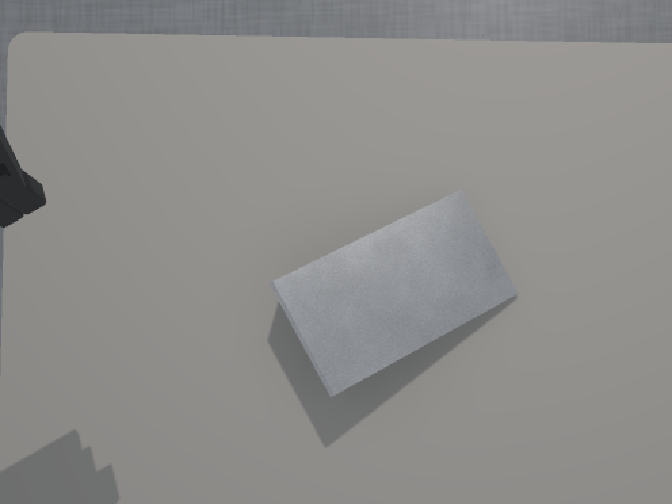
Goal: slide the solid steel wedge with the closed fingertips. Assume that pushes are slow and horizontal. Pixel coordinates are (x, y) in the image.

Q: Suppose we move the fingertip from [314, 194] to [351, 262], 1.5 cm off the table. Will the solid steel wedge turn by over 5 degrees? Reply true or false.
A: false

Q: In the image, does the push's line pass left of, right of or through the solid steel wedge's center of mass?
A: Through it

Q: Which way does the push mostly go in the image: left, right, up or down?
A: down
